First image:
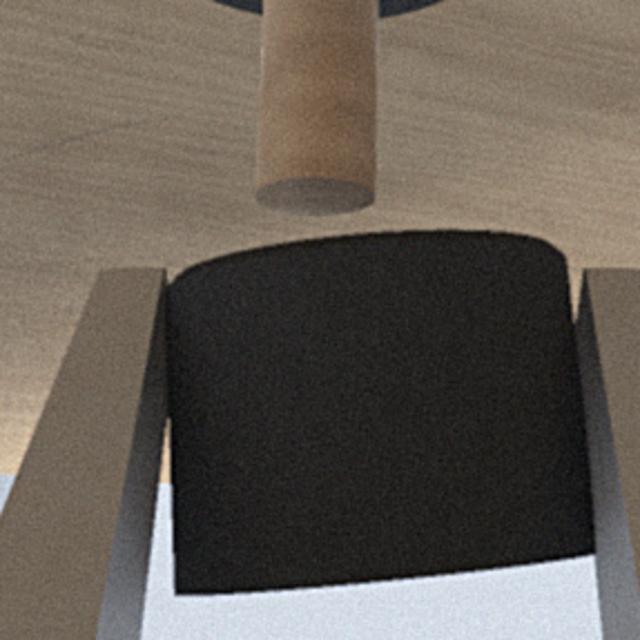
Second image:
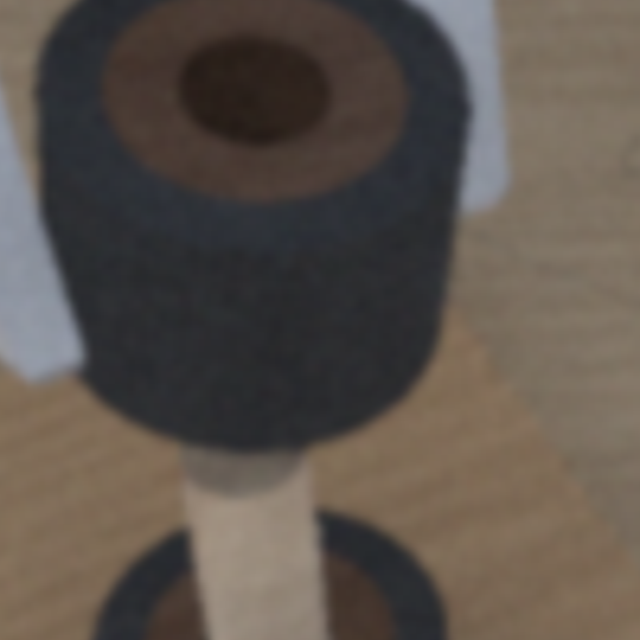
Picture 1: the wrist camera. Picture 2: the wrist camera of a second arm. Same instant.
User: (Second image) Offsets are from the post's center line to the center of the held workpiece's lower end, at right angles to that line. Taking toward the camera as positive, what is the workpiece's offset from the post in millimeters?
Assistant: -6.5 mm

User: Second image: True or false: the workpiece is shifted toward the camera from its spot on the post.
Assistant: False

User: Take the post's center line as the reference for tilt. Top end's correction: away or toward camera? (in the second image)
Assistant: away

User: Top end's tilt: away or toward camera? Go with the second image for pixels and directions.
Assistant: toward

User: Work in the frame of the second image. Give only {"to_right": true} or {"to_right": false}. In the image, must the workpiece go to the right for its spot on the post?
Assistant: {"to_right": false}

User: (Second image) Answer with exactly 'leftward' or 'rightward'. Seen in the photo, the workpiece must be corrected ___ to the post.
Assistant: leftward

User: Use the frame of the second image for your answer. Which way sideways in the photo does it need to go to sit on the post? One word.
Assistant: left

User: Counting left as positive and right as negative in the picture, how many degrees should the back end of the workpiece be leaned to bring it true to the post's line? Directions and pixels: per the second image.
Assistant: 6.9°
